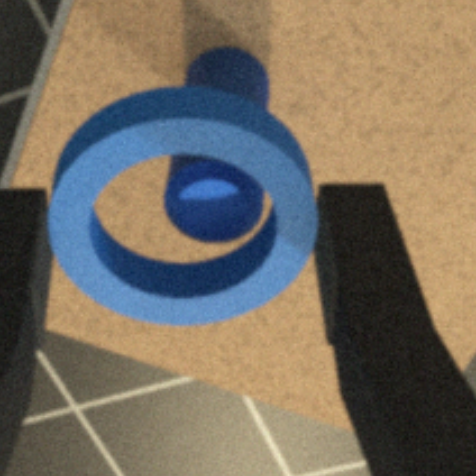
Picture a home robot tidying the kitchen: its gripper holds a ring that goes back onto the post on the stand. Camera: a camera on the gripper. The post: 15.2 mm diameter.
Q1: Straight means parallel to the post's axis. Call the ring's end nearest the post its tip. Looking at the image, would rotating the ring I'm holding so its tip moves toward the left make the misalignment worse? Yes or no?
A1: Yes

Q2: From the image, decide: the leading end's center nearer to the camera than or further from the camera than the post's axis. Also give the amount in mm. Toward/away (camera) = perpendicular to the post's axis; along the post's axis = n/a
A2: nearer, 3.8 mm

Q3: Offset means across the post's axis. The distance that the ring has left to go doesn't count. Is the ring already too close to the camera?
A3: Yes

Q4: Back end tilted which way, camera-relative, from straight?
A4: Away from the camera.

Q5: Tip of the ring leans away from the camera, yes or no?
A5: No

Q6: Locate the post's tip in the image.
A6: (212, 211)

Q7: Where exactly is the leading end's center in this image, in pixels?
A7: (182, 194)

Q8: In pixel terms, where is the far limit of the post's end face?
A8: (208, 240)

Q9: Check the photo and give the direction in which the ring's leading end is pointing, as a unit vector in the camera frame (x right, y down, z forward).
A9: [-0.03, -0.66, 0.75]

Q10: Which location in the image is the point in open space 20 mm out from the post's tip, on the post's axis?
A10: (203, 295)

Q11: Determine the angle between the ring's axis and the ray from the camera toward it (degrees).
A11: 38 deg

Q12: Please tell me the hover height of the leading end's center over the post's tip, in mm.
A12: 2.4 mm

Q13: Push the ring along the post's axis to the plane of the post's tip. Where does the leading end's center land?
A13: (184, 185)
